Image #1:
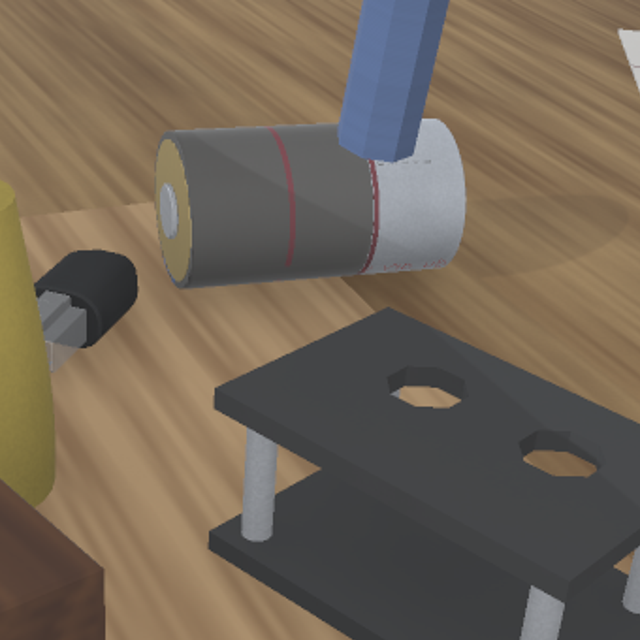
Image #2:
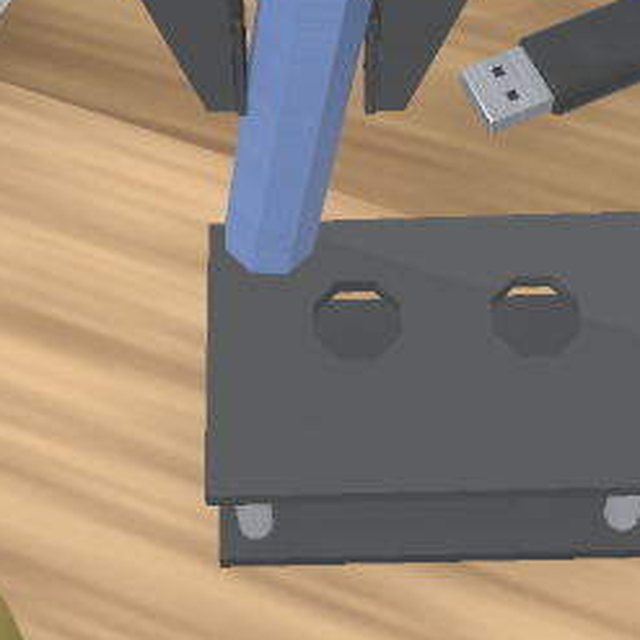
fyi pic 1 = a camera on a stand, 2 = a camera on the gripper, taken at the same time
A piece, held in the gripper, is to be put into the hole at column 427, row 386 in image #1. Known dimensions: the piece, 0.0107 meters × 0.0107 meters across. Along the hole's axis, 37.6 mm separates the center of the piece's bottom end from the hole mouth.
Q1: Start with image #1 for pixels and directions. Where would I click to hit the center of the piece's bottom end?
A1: (375, 142)

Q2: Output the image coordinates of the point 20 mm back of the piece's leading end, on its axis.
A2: (404, 7)

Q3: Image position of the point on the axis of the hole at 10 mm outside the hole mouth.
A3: (435, 329)

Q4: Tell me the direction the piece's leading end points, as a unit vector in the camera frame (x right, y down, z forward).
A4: [-0.18, 0.75, 0.64]

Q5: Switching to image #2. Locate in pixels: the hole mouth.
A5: (357, 319)

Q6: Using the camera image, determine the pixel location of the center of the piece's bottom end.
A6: (269, 234)

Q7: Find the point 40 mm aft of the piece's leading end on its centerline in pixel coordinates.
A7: (302, 57)

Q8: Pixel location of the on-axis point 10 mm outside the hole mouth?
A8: (356, 288)

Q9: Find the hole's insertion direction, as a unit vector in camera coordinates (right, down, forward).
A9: [0.04, 0.55, 0.83]

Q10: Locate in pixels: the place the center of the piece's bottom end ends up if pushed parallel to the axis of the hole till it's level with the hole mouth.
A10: (282, 358)

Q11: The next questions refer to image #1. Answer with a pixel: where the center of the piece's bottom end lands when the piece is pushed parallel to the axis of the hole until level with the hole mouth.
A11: (352, 372)

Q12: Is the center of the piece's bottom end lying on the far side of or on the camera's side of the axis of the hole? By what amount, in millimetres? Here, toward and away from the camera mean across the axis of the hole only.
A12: Far side, 1.7 mm

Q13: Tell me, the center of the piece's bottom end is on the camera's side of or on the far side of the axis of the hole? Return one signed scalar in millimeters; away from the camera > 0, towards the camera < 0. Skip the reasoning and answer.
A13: 1.7

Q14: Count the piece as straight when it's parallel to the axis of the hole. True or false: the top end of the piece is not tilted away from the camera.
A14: True

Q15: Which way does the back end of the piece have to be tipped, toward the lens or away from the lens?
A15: Away from the lens

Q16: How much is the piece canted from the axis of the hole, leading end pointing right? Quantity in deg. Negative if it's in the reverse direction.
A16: -6.1

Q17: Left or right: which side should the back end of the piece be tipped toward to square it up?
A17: Left

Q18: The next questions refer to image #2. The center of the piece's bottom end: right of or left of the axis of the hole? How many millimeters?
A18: Left, 10.9 mm

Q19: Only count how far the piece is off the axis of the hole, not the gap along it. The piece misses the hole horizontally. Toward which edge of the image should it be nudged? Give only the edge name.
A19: right
